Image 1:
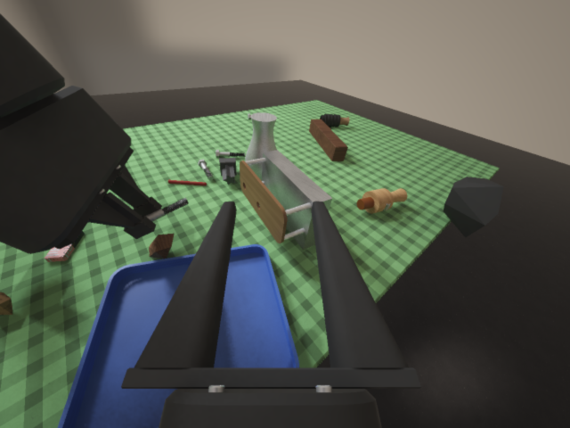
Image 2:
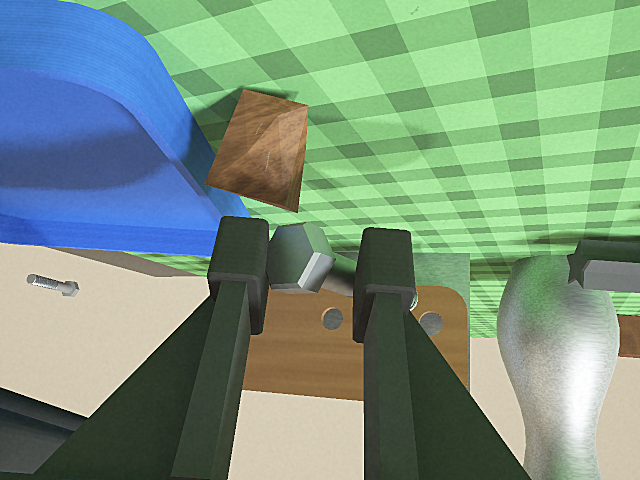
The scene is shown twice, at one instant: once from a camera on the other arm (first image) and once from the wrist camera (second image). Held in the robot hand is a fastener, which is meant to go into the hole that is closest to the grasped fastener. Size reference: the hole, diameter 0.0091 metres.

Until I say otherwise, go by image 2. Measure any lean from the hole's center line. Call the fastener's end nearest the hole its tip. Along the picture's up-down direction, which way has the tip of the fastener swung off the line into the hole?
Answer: Downward
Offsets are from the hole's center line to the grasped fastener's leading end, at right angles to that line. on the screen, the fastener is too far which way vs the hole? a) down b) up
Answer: a
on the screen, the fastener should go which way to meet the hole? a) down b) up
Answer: b
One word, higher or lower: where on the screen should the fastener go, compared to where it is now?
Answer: higher
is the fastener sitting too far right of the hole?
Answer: no
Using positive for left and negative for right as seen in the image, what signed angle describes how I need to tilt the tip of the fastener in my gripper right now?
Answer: 19°
